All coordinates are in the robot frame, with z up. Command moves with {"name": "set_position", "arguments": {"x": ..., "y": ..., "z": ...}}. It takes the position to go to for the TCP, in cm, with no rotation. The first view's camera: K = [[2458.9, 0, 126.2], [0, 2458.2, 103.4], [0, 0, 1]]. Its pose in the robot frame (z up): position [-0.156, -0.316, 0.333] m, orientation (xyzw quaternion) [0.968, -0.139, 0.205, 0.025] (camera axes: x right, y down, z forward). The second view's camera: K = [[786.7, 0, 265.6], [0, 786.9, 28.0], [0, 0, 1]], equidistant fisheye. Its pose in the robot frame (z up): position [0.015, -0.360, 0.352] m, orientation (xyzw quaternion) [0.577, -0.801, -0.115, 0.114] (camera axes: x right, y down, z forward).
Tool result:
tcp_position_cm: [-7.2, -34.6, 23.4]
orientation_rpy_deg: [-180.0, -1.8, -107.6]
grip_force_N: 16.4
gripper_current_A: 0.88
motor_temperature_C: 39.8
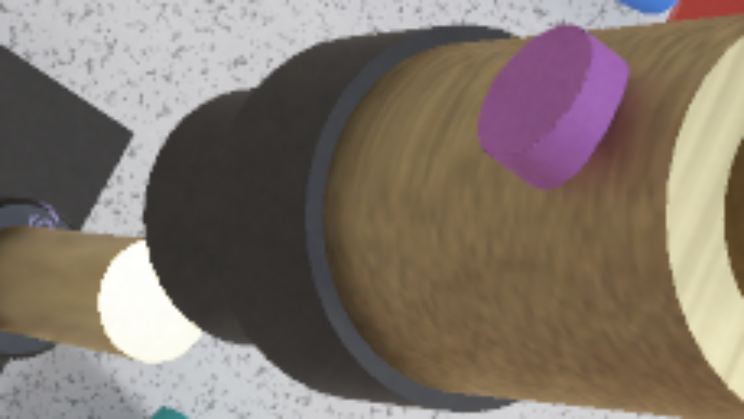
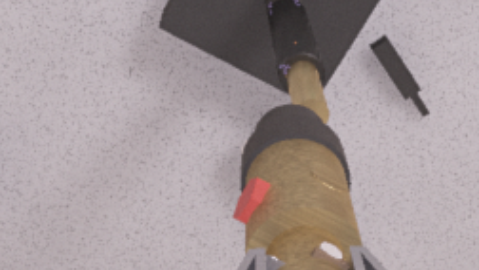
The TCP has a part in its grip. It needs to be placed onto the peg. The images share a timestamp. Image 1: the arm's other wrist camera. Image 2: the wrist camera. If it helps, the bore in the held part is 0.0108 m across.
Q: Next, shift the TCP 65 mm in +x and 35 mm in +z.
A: {"name": "set_position", "arguments": {"x": -0.7, "y": -34.6, "z": 26.9}}
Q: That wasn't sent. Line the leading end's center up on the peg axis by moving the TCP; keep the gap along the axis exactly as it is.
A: {"name": "set_position", "arguments": {"x": -7.5, "y": -35.3, "z": 23.4}}
